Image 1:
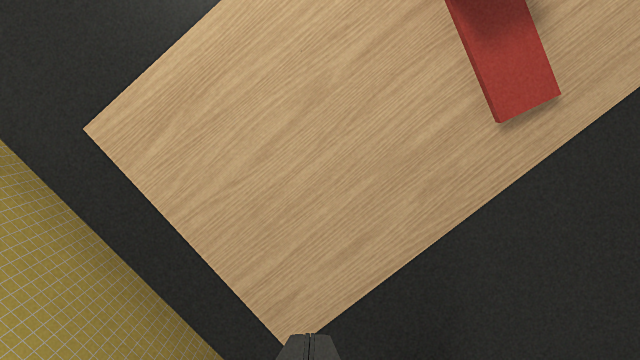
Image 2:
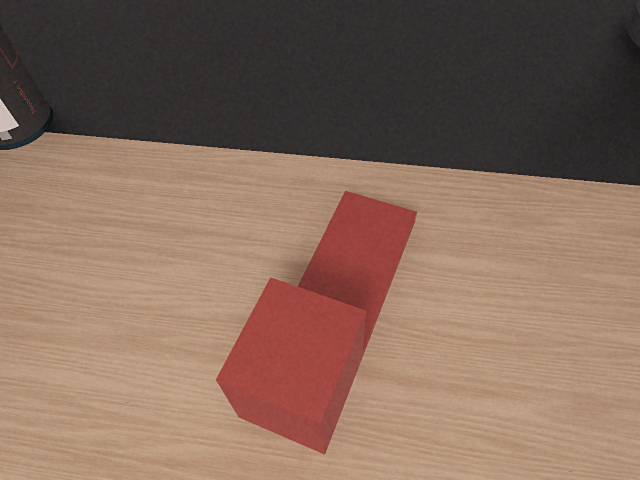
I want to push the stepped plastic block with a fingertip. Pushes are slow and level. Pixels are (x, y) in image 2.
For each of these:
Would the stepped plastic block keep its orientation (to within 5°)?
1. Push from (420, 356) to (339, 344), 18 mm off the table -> Yes
